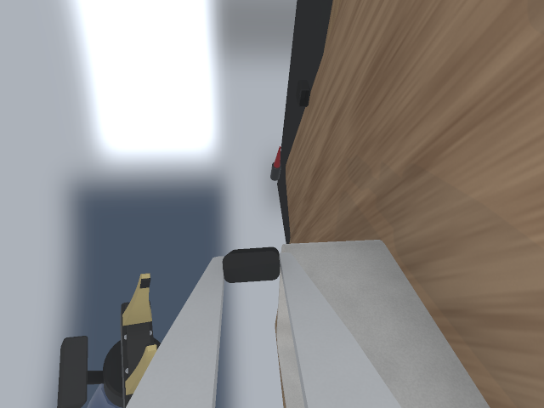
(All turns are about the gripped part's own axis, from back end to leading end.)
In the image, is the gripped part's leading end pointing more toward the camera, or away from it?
Away

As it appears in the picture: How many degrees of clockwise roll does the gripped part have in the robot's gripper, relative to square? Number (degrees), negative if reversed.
-1
